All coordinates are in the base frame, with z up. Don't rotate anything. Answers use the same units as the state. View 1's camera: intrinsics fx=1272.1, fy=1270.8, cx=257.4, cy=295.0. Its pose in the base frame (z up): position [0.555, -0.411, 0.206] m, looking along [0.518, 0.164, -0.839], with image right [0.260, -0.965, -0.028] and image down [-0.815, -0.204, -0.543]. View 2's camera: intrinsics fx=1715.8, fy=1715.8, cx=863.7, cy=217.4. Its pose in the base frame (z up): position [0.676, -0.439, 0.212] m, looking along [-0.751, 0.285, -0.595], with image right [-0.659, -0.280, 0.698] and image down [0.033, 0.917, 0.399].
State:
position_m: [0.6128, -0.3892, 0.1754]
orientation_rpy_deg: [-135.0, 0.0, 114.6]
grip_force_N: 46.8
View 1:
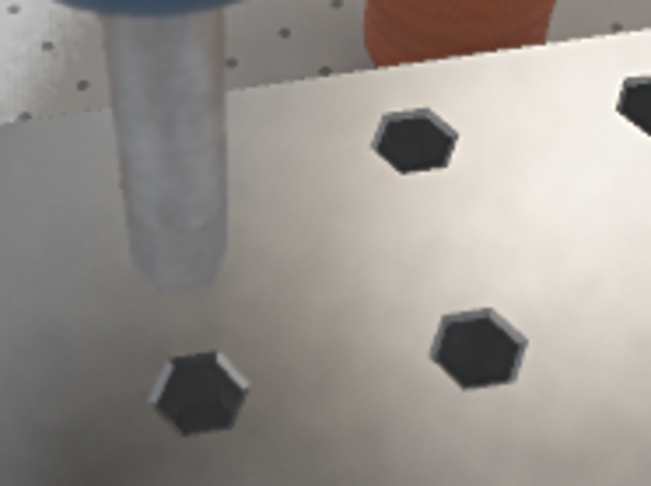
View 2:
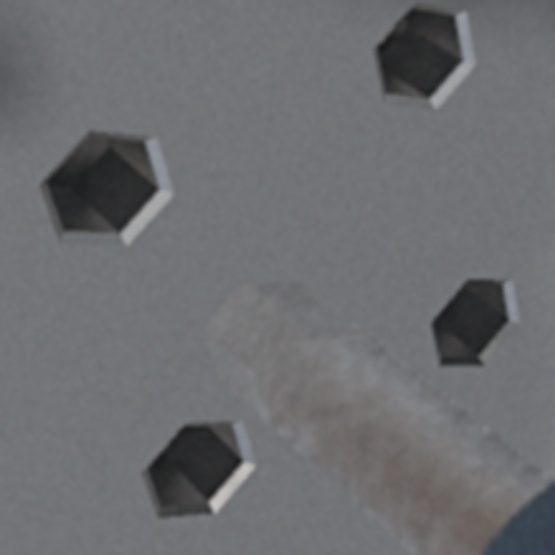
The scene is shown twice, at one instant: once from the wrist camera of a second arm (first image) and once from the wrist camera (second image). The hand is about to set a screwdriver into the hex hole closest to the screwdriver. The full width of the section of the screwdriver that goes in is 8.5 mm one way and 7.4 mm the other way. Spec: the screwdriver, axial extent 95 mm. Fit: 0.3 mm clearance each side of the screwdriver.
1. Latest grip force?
46.8 N

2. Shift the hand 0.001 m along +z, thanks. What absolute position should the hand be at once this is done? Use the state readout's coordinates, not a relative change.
[0.6128, -0.3892, 0.1764]

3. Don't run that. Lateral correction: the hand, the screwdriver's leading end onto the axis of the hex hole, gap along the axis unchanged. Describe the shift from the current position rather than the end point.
[-0.0002, -0.0002, 0.0000]
